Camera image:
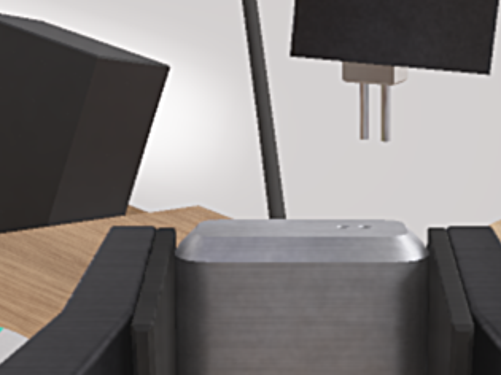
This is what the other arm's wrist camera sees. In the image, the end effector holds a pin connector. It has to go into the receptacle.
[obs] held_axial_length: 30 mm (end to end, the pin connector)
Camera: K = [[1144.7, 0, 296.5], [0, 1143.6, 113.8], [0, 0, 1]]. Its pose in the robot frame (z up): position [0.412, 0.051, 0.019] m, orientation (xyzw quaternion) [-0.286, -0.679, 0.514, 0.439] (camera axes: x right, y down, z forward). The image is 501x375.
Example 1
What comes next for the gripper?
Tilt the pin connector's tail end 5 degrees farther from the camera, pivoting on its tip. Turn it 29 degrees counterclockwise, as seen from its tail end. Shift the pin connector 0.23 cm left and 0.74 cm farther from the camera. Then slide it straight in.

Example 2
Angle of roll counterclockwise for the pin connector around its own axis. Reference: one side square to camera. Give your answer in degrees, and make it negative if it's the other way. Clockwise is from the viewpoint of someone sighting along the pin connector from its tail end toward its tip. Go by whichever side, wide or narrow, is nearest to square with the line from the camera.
-25

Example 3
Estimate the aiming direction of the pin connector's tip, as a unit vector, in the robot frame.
[-0.24, 0.23, -0.94]

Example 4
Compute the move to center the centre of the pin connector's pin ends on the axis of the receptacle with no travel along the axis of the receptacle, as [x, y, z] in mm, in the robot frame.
[-5.8, -5.1, -0.5]

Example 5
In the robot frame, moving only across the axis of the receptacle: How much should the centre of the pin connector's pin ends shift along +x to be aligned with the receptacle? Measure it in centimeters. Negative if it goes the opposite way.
-0.58

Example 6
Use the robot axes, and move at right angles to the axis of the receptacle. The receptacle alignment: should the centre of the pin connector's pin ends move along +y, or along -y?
-y

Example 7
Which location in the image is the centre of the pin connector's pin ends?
(375, 139)

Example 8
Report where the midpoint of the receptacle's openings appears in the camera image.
(354, 226)

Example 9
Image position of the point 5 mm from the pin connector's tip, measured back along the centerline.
(375, 94)

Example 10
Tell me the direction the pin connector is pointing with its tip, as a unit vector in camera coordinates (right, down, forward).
[0.01, 0.98, 0.19]

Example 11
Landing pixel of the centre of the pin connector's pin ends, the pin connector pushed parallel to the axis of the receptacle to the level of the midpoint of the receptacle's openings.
(374, 240)

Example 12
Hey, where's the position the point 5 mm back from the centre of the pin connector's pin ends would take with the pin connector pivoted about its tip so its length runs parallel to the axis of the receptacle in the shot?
(375, 93)
